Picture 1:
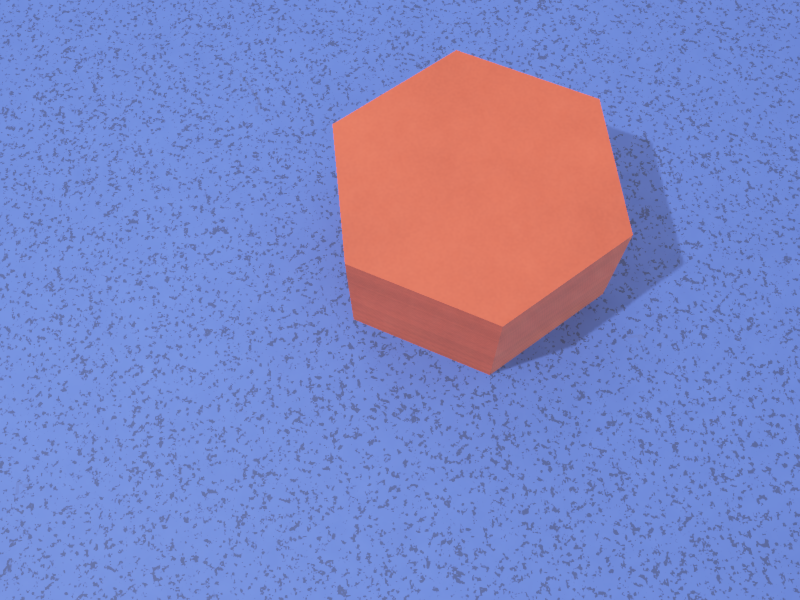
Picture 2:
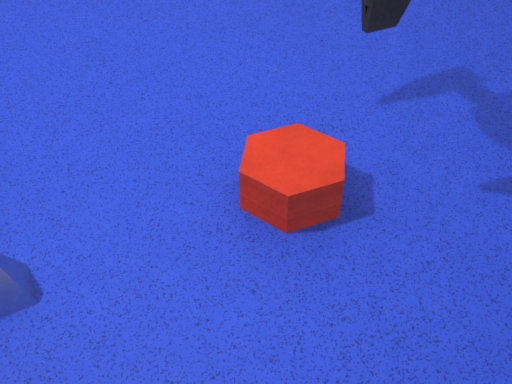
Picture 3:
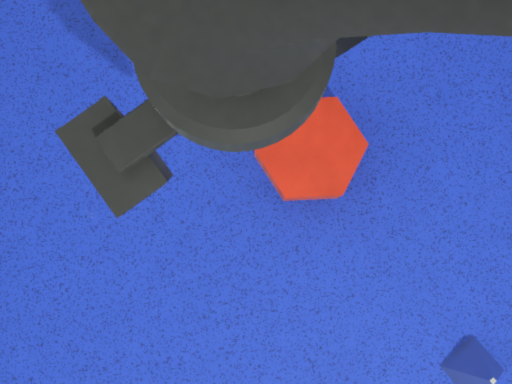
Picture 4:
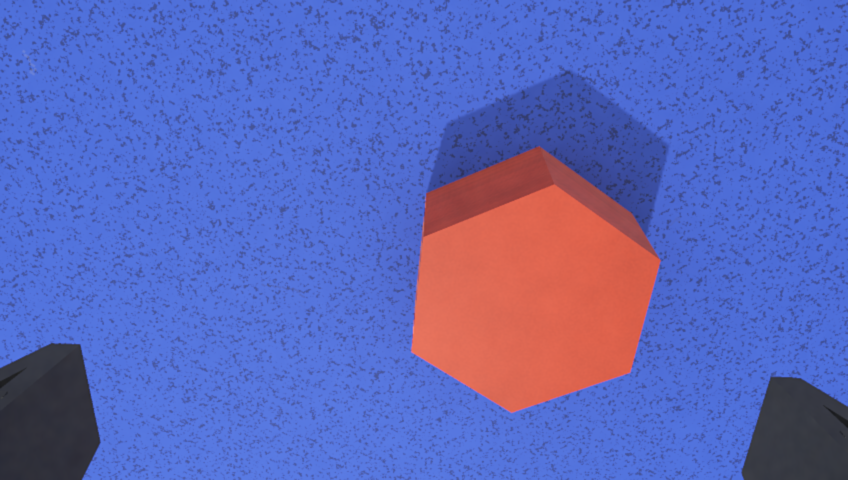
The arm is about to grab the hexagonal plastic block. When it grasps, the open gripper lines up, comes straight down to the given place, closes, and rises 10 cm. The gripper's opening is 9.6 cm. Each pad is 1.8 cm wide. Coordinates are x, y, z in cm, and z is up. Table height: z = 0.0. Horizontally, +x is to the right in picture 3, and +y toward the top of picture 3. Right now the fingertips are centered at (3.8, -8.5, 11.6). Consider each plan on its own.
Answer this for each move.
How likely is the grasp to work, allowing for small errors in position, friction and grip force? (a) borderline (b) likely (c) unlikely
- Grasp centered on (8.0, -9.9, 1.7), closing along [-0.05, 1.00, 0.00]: b
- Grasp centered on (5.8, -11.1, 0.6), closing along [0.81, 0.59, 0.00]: c
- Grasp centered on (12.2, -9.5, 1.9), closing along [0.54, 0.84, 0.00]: c
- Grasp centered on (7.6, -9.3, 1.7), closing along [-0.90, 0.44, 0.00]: b
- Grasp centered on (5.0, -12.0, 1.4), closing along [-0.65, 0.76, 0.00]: a
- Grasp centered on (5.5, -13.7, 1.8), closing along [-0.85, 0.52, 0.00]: c
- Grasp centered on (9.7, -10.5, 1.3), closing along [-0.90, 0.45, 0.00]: c
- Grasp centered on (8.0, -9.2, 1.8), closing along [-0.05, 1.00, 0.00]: b
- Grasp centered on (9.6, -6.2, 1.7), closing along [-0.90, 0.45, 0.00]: c
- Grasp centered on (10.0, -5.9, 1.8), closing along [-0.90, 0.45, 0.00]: c
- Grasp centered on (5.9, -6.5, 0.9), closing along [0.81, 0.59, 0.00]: c
